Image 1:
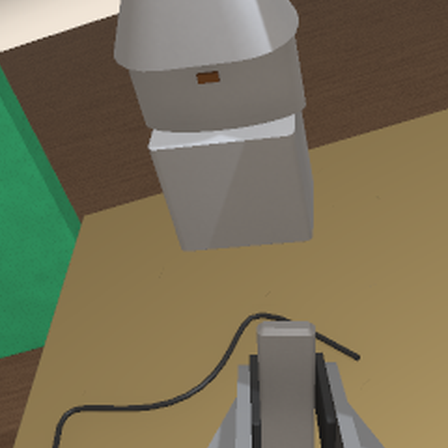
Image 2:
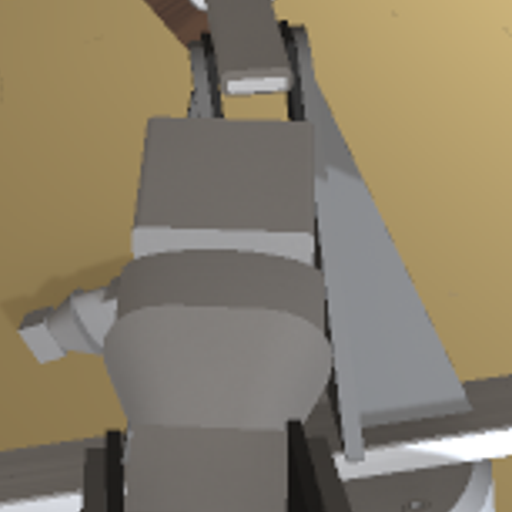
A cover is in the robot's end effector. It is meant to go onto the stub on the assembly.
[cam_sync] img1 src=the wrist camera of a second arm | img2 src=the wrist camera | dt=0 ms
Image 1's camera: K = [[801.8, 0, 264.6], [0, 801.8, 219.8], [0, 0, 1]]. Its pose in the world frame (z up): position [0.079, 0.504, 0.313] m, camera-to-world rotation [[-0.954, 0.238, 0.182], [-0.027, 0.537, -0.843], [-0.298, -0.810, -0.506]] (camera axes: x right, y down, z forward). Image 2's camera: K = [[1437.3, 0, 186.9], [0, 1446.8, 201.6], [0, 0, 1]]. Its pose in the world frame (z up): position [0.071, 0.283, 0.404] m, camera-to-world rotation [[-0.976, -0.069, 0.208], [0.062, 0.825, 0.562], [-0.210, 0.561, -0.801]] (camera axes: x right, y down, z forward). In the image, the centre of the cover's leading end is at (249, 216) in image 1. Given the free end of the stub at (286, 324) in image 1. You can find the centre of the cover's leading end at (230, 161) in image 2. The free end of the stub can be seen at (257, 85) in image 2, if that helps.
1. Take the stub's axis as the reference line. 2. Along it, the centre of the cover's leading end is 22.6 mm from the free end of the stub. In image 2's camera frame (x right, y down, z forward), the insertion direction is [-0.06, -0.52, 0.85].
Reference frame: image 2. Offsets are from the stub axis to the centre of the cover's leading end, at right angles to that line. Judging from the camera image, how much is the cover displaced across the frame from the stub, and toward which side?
5.9 mm toward the left
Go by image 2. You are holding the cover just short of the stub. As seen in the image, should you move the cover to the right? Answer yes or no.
Yes
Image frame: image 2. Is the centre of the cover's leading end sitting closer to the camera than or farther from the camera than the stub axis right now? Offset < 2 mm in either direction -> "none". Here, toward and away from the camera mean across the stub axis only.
none
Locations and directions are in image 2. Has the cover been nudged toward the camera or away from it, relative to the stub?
Toward it
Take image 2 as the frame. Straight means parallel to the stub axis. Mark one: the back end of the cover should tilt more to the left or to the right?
right
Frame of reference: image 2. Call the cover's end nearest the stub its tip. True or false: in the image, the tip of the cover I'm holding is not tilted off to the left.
True
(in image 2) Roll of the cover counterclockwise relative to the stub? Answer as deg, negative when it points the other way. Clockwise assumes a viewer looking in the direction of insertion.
-2
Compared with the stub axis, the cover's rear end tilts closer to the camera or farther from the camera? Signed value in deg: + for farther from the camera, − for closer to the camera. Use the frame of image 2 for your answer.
10
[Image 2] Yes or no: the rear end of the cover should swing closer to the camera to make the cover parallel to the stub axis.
yes
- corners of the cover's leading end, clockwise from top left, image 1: (192, 193), (314, 182), (313, 241), (180, 253)
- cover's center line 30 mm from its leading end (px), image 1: (212, 63)
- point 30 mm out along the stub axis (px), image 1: (284, 178)
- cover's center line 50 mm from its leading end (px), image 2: (210, 465)
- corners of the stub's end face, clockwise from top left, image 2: (227, 81), (286, 76), (286, 89), (228, 93)
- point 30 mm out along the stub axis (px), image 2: (281, 188)
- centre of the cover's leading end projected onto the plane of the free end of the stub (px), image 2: (216, 86)
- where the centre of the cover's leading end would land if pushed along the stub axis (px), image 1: (253, 323)
